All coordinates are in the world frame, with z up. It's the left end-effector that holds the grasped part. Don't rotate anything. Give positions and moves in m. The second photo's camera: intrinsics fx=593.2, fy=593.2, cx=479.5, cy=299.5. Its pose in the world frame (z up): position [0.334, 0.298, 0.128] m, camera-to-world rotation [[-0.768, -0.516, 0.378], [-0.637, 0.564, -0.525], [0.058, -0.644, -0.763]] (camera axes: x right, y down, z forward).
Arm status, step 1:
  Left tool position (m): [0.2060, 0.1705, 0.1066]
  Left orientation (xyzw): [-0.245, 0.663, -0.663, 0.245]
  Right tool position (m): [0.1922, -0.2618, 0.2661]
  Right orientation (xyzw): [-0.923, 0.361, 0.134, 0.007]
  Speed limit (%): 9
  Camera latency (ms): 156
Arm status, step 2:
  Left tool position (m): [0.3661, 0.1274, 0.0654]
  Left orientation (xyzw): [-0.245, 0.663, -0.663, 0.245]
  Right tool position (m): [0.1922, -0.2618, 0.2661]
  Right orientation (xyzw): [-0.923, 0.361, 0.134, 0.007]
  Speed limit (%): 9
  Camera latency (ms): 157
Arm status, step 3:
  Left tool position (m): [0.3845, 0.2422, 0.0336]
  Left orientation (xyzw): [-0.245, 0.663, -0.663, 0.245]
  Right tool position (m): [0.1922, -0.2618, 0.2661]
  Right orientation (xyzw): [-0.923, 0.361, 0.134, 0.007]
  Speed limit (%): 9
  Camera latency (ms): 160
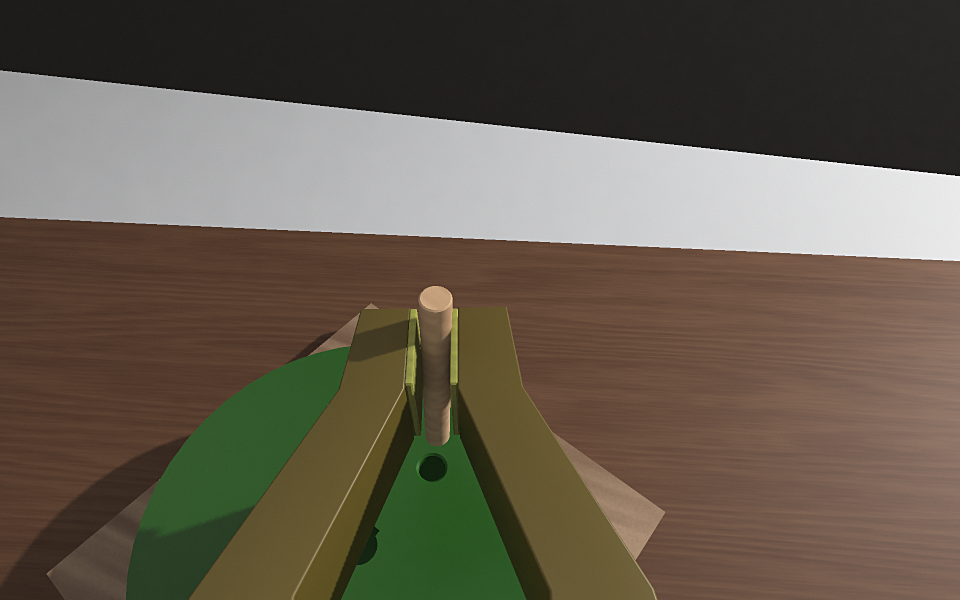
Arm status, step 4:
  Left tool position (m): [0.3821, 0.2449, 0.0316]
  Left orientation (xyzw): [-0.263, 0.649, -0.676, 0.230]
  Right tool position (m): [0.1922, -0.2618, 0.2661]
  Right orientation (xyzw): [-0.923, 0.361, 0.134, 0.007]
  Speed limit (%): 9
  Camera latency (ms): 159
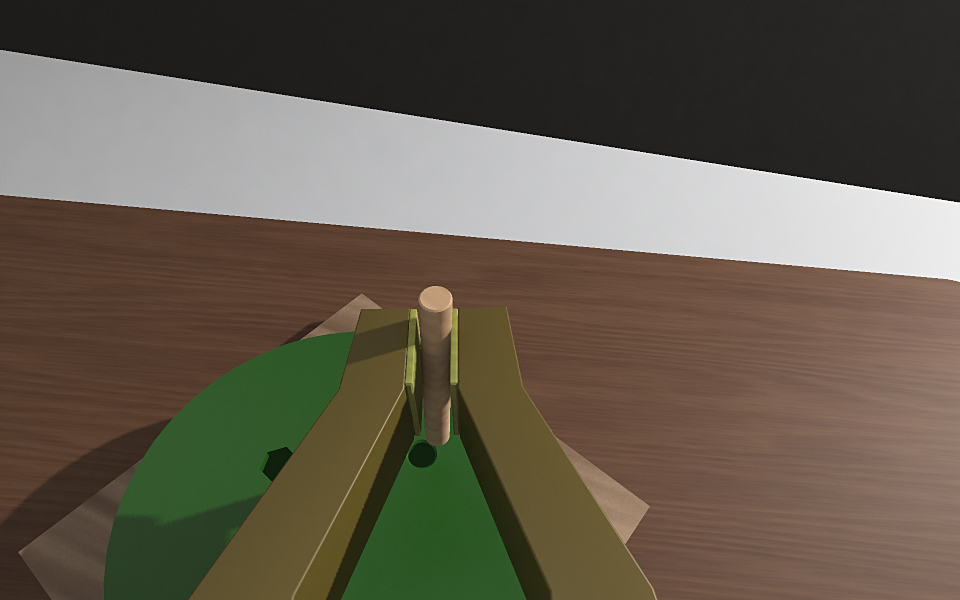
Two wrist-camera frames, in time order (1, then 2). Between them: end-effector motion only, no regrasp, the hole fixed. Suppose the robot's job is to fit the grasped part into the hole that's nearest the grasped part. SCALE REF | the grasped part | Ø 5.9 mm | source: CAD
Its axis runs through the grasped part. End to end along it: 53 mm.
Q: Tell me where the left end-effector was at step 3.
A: [0.3845, 0.2422, 0.0336]
